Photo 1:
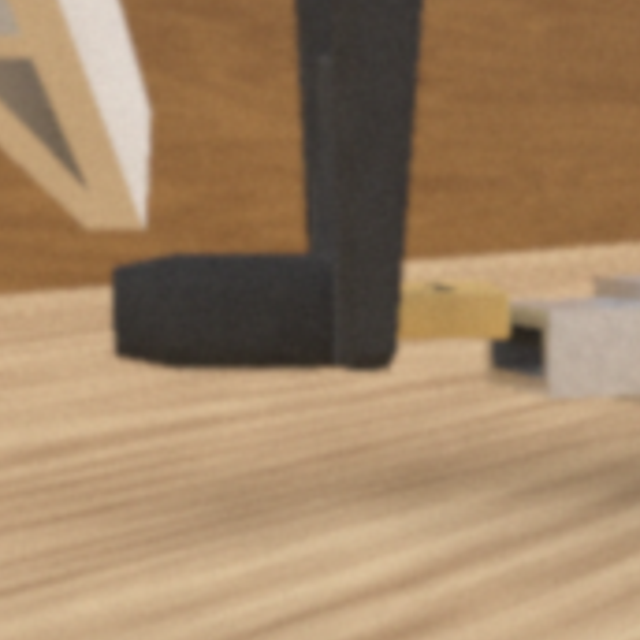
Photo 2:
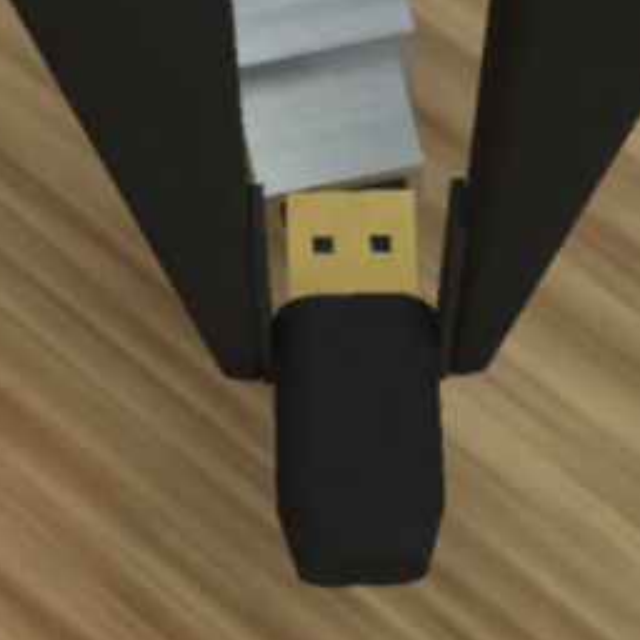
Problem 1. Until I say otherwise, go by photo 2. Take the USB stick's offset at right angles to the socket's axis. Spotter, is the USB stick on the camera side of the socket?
Yes
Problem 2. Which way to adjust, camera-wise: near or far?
Far.
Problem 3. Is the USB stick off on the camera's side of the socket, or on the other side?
the camera's side
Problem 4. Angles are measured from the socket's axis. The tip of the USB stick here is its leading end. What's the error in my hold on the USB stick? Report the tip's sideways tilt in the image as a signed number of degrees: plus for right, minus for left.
10.1°
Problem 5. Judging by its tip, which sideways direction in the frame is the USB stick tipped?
Right
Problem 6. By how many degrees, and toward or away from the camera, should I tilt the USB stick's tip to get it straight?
1.9 degrees, toward the camera.
